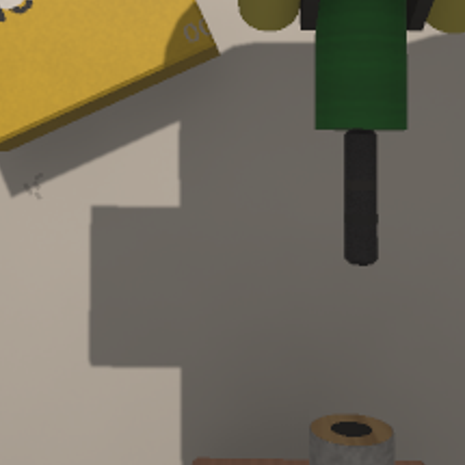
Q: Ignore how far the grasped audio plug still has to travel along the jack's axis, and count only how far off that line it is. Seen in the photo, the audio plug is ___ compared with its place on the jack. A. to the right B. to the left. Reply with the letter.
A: A
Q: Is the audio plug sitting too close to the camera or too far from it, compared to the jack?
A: Too far
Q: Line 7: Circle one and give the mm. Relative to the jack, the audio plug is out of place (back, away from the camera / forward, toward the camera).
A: Back, away from the camera, 3.0 mm
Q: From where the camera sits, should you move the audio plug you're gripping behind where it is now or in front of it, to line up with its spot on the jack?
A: In front
